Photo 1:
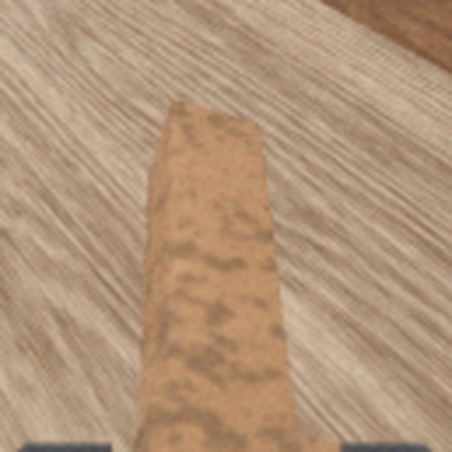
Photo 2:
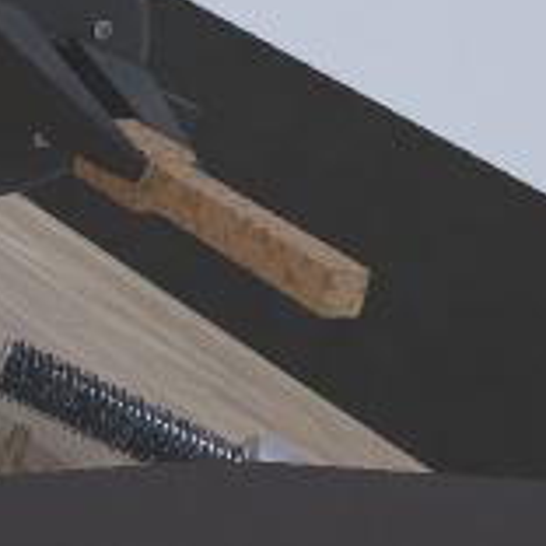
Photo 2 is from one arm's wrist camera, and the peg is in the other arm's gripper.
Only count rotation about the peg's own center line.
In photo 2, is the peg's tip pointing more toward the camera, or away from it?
Toward

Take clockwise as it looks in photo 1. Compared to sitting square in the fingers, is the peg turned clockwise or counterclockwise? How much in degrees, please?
Clockwise, 18°

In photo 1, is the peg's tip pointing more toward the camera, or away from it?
Away

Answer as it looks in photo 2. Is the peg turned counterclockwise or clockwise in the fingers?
Counterclockwise

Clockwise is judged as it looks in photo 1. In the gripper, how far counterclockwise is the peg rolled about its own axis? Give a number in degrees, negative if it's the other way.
-18

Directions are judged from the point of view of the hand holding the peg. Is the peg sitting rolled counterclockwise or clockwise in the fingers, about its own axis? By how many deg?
Clockwise, 18°
